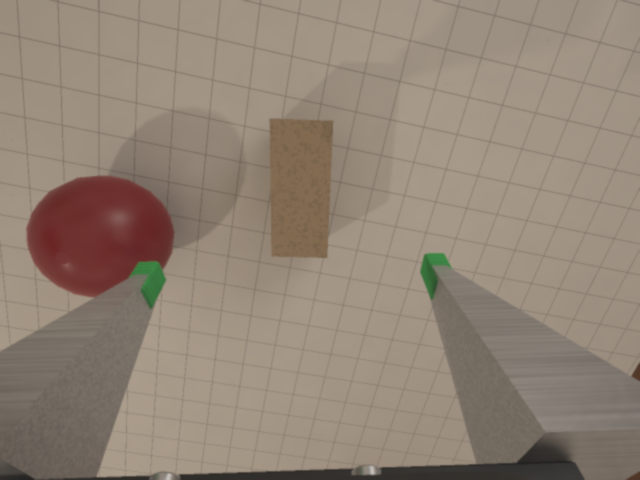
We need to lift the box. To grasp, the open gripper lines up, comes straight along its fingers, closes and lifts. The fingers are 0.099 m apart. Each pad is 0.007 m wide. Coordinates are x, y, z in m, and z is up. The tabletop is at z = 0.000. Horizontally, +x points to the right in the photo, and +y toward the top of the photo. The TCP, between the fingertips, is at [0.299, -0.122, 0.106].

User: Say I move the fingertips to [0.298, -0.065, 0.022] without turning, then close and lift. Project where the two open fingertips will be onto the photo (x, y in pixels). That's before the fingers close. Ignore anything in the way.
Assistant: [211, 122] and [381, 118]

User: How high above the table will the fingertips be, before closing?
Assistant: 0.022 m

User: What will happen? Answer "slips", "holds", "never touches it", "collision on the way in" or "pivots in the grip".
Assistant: holds

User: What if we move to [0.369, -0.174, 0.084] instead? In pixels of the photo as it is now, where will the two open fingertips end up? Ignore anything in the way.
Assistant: [337, 348] and [533, 342]

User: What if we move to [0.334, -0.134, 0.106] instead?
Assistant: [256, 299] and [506, 291]
